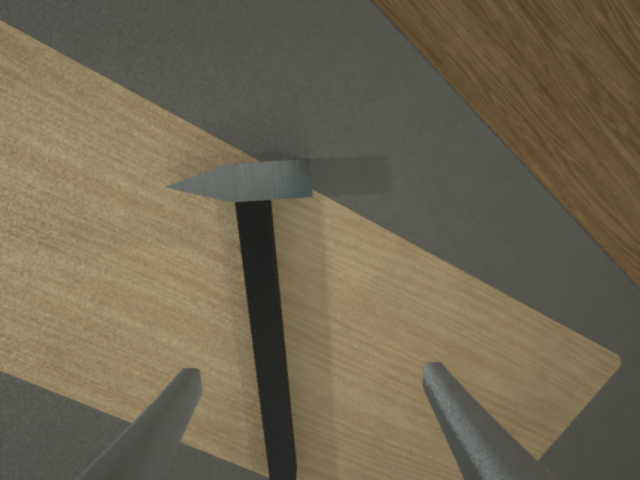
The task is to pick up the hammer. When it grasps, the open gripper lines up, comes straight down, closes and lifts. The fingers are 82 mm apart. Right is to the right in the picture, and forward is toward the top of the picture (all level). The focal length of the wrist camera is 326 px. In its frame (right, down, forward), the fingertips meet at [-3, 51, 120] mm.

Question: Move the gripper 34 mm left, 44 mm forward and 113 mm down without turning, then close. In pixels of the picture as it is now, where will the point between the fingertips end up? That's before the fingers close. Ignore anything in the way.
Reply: [262, 210]

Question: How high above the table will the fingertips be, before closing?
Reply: 12 mm

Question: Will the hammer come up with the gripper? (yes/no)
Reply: yes
